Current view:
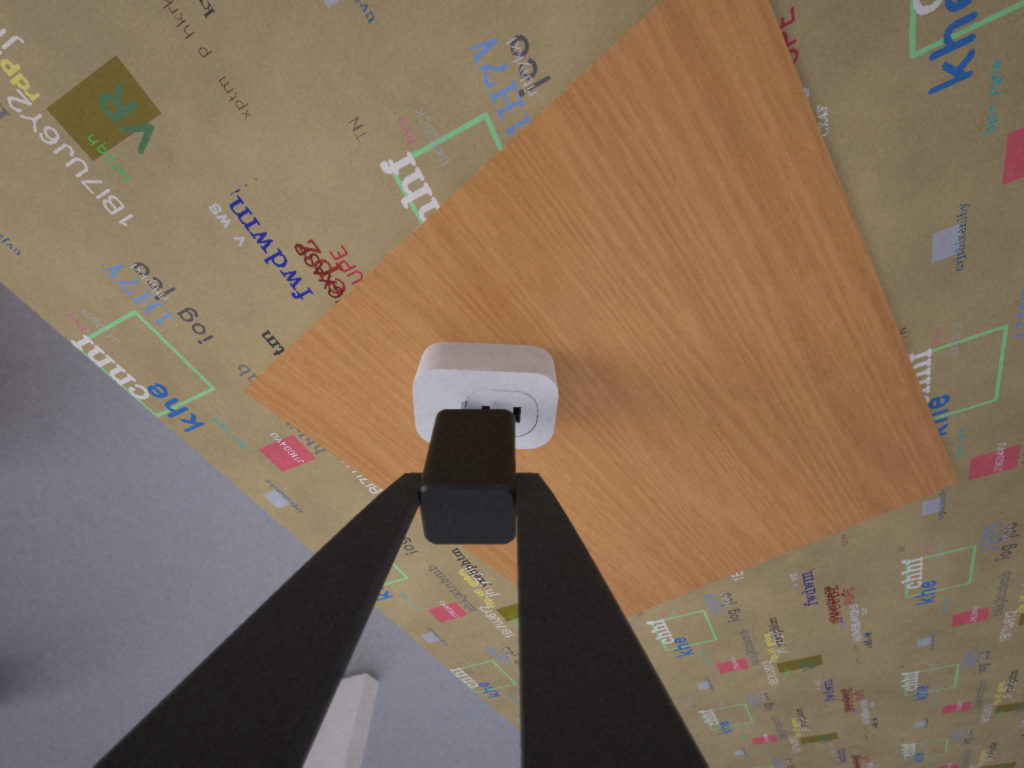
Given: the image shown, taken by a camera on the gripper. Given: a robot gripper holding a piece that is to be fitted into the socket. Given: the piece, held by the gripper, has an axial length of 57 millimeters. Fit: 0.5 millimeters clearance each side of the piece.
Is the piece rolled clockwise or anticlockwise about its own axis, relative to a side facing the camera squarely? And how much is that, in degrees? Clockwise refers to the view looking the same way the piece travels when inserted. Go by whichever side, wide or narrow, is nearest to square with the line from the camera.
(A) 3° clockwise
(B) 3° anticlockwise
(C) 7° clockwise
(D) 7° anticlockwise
D

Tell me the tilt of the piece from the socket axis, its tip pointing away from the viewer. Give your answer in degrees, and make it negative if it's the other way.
1

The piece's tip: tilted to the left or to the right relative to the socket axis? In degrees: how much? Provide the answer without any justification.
0°

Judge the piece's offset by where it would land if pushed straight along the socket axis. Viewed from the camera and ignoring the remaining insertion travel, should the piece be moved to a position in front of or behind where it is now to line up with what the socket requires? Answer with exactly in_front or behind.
behind

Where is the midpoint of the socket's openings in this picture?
[501, 414]

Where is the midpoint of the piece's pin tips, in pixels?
[479, 407]

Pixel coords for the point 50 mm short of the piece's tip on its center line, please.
[470, 500]

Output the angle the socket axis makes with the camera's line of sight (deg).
38°

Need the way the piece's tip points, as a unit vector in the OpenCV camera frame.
[0.00, -0.54, 0.84]

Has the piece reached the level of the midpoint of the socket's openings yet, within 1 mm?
Yes

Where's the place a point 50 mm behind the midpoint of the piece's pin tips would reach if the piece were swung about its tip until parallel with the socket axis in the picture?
[470, 503]

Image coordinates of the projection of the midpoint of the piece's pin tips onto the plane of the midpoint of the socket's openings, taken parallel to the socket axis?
[479, 407]

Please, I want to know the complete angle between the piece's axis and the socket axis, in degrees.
2°
